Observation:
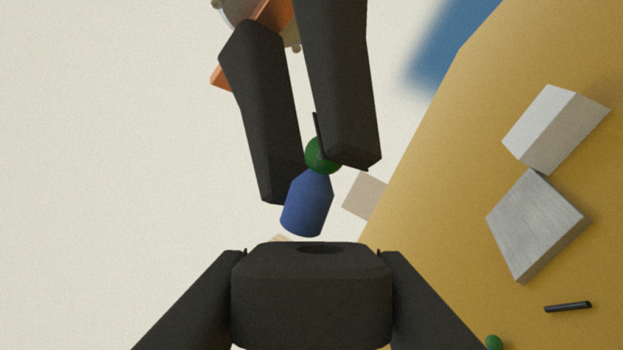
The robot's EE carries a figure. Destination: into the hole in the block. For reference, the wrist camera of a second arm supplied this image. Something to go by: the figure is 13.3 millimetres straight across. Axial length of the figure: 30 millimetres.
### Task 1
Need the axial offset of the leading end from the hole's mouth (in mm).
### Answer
5
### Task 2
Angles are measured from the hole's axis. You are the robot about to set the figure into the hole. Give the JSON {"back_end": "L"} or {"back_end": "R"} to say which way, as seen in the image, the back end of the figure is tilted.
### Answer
{"back_end": "R"}
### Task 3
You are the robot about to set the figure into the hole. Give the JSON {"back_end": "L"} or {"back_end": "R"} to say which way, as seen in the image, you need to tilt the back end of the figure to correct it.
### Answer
{"back_end": "L"}
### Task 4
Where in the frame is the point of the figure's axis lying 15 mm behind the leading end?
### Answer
[315, 182]
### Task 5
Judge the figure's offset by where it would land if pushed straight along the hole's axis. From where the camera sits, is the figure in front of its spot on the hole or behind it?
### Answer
behind
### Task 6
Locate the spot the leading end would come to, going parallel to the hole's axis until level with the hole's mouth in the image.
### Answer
[299, 244]
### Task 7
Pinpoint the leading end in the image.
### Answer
[299, 227]
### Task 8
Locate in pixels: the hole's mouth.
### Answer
[320, 249]
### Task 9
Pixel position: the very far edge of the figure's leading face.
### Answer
[302, 219]
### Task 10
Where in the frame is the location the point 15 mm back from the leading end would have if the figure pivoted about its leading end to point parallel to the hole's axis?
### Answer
[300, 178]
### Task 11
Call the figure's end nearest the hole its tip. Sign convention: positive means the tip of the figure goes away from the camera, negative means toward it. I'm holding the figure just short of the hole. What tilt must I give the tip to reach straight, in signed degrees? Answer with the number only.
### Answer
-18
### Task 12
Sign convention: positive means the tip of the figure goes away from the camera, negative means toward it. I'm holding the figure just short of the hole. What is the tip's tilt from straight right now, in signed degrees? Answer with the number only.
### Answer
18
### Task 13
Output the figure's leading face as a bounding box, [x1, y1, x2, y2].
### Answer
[280, 217, 318, 237]
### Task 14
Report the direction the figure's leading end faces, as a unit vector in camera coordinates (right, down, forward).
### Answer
[-0.32, 0.92, 0.24]
